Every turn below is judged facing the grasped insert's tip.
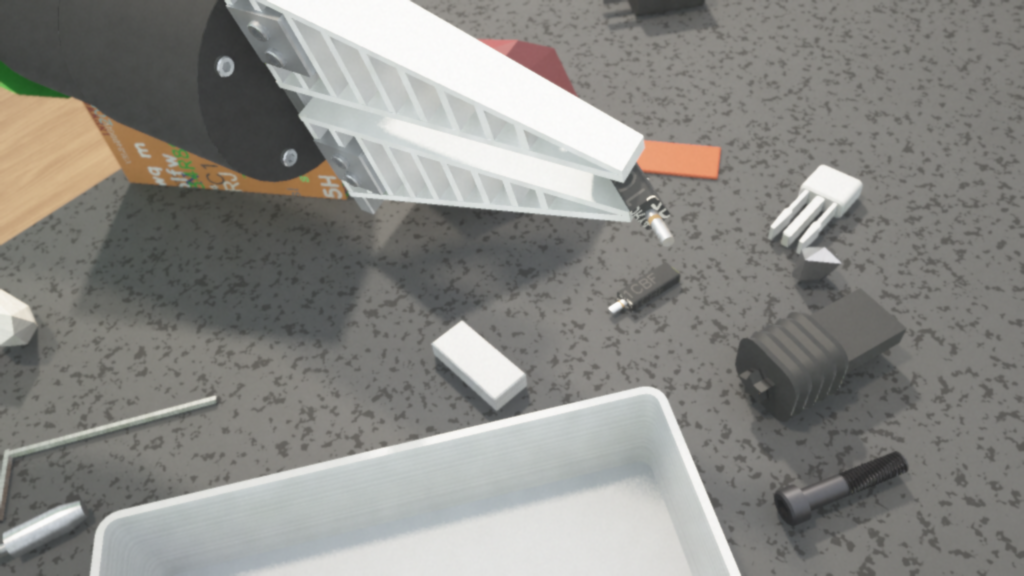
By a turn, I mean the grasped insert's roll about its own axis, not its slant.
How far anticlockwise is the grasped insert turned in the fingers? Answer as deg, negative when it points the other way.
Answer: 19.8
